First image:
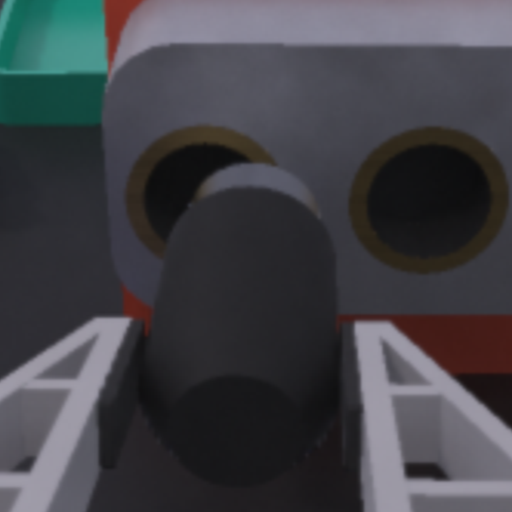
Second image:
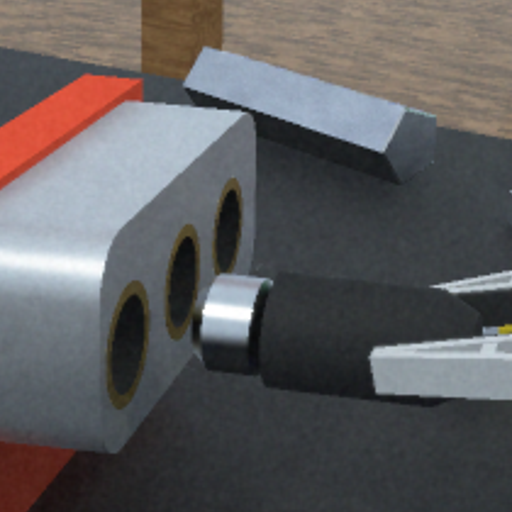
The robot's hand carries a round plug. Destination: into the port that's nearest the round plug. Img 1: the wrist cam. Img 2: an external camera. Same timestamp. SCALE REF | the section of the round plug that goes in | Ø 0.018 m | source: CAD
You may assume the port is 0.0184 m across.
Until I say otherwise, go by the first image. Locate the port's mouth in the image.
(206, 201)

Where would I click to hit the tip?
(254, 216)

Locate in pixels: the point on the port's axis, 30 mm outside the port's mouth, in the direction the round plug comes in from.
(198, 303)

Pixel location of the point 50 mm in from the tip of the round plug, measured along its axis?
(236, 426)

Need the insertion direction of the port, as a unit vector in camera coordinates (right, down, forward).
[-0.04, -0.53, 0.85]

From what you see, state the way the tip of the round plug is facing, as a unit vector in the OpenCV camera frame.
[0.00, -0.53, 0.85]

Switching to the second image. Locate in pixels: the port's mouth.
(128, 344)

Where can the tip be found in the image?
(202, 320)

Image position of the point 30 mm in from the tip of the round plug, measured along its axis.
(362, 339)

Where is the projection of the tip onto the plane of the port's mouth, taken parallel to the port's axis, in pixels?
(141, 314)

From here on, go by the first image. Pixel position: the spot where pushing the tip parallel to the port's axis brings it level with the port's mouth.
(255, 181)

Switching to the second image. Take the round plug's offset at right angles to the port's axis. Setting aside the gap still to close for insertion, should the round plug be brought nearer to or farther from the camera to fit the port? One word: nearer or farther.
nearer

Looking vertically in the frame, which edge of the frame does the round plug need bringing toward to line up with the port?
The bottom edge

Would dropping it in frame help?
Yes

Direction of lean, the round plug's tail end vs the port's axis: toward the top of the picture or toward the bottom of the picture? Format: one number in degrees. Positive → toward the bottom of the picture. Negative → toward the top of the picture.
+1

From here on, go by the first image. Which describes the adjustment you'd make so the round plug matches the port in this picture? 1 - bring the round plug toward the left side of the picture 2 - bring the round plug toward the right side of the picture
1
